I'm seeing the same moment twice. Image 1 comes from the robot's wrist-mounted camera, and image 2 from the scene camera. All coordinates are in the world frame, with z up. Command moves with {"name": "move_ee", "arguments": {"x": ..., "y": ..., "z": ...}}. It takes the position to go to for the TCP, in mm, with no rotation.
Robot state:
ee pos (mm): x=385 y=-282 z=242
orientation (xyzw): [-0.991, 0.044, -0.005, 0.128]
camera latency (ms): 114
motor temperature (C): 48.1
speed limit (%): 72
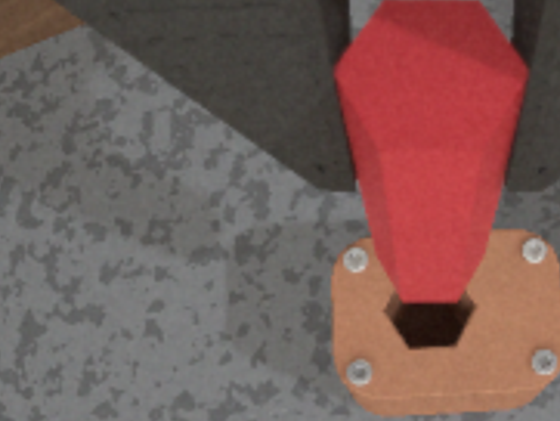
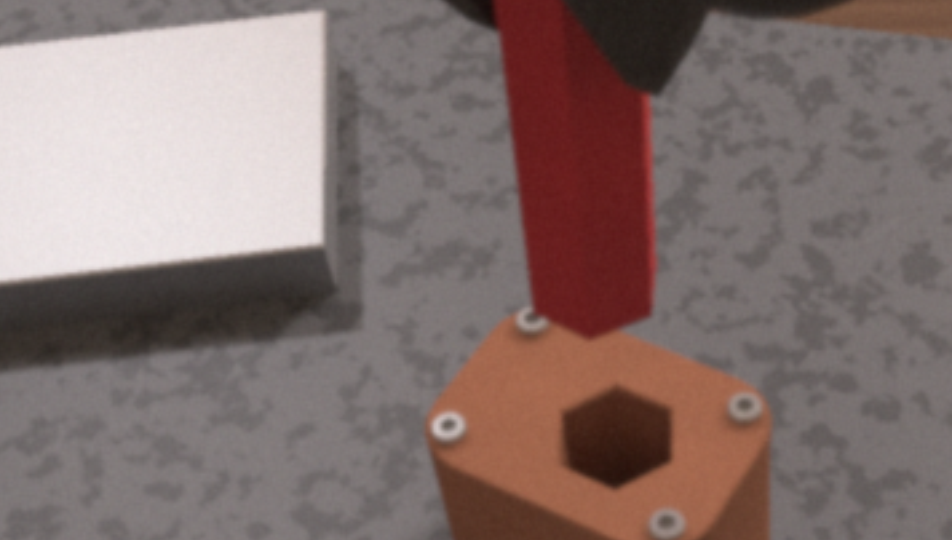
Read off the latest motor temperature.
48.1 C

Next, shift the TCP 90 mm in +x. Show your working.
Now at x=385 y=-282 z=242
Move by x=90 y=0 z=0
x: 385 + 90 = 475
y: -282 + 0 = -282
z: 242 + 0 = 242
Answer: {"name": "move_ee", "arguments": {"x": 475, "y": -282, "z": 242}}
